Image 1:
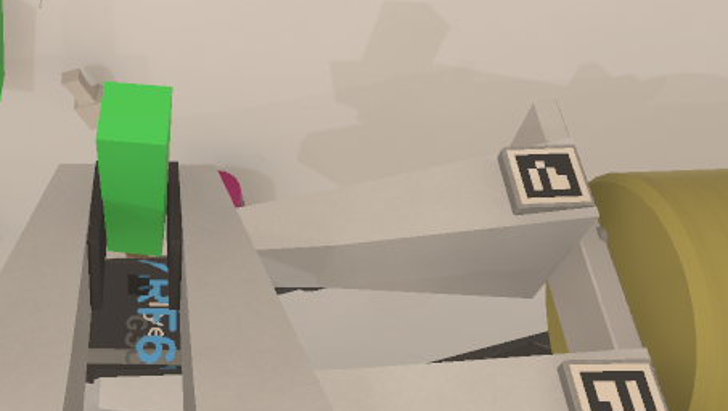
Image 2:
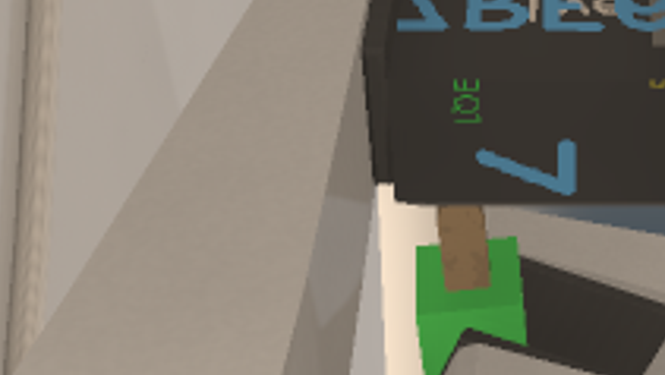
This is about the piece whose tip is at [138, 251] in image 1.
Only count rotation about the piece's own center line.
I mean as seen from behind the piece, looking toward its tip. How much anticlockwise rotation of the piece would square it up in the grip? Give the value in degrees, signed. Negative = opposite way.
6

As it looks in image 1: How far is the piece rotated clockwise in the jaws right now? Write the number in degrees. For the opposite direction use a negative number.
6

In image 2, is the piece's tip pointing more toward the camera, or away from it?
toward
